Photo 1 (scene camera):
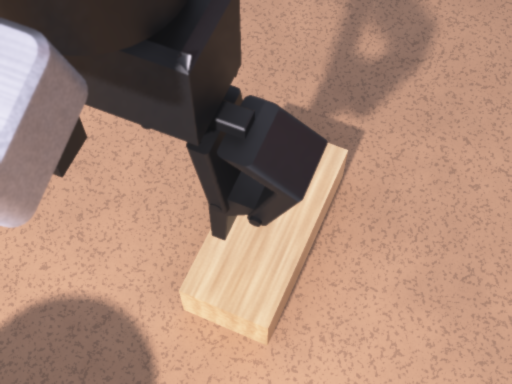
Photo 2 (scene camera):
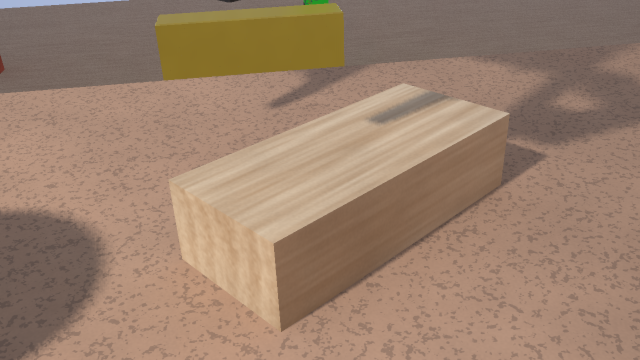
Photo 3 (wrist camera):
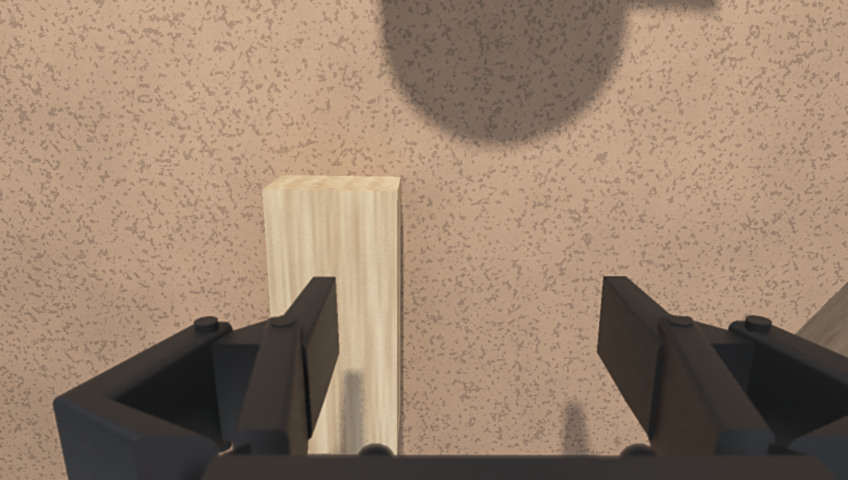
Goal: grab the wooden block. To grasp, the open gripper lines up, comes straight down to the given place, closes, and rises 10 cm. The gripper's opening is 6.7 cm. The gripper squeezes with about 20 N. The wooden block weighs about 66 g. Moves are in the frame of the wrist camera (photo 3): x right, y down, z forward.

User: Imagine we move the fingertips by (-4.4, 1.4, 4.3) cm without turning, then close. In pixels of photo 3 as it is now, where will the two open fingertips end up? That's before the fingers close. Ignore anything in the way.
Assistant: (223, 341) and (427, 341)

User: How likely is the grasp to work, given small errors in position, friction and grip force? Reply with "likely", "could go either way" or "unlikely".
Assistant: unlikely
